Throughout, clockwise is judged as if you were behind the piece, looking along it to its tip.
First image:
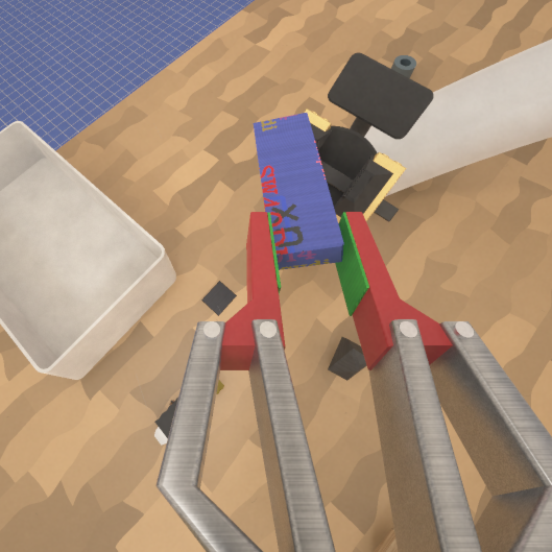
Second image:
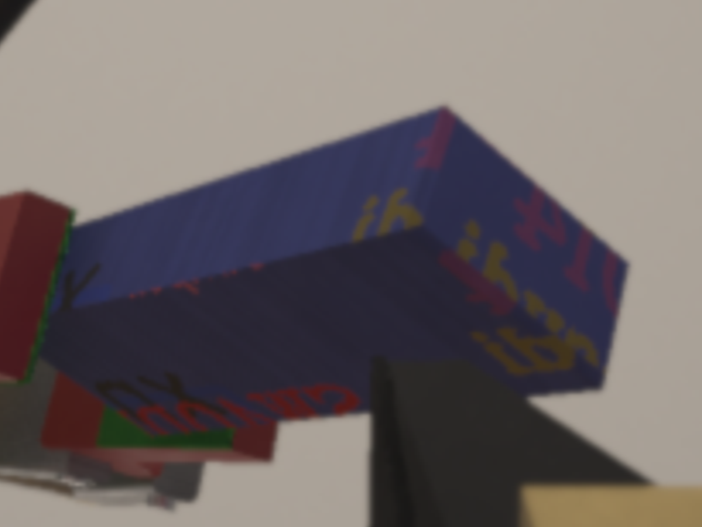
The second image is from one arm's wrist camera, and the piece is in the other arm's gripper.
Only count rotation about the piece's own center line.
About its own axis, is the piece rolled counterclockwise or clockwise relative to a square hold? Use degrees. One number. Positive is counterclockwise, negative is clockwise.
14

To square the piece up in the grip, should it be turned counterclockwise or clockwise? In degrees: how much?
Clockwise, 14°
